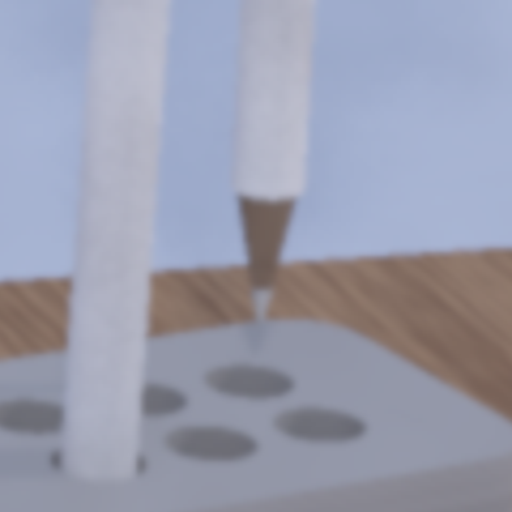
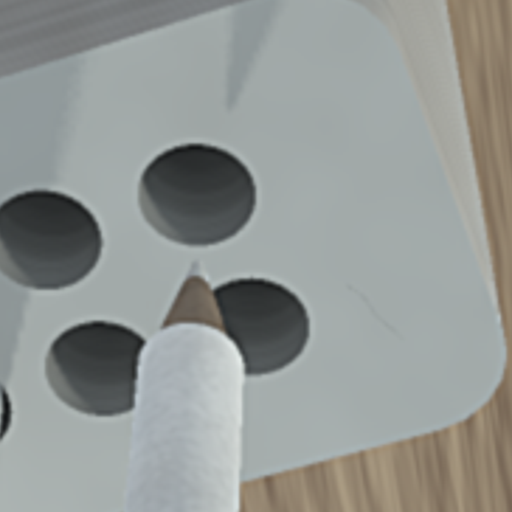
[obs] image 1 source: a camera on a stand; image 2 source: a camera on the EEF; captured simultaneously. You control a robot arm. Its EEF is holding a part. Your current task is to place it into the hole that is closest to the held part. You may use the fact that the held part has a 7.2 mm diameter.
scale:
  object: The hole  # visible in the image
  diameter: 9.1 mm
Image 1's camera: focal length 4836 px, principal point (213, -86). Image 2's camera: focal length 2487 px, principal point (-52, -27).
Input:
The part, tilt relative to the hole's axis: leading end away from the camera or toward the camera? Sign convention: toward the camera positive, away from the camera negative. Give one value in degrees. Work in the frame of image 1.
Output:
0.0

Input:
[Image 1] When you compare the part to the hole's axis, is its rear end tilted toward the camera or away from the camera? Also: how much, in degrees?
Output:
0.0°

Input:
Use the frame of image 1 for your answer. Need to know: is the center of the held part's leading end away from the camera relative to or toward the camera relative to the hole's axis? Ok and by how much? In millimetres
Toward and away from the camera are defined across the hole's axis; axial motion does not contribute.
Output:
Toward, 1.6 mm

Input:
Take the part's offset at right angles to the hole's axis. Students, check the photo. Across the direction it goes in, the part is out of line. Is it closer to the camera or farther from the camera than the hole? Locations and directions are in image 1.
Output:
Closer

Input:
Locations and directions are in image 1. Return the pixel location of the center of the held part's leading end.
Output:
(260, 319)

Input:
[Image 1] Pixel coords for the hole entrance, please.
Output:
(249, 381)

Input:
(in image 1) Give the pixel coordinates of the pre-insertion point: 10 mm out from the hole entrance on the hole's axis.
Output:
(256, 286)

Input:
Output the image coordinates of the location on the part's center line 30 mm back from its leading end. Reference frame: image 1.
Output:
(276, 26)

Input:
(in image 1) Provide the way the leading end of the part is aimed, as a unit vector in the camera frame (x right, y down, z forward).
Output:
[-0.05, 0.96, 0.26]

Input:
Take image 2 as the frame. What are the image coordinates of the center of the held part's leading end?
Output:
(197, 264)

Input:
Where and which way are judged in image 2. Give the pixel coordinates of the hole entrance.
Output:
(196, 195)

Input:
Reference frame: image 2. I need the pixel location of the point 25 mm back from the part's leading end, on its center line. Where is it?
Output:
(184, 466)

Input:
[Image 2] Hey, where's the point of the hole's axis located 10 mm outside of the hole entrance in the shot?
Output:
(194, 265)

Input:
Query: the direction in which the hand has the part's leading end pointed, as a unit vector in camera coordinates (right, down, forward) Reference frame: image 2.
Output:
[0.13, -0.42, 0.90]

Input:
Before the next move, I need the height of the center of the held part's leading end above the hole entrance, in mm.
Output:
7.2 mm

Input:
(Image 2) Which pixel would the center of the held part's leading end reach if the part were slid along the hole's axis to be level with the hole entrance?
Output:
(199, 214)

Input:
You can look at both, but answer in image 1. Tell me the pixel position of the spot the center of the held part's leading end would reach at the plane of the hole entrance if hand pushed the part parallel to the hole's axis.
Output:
(254, 387)
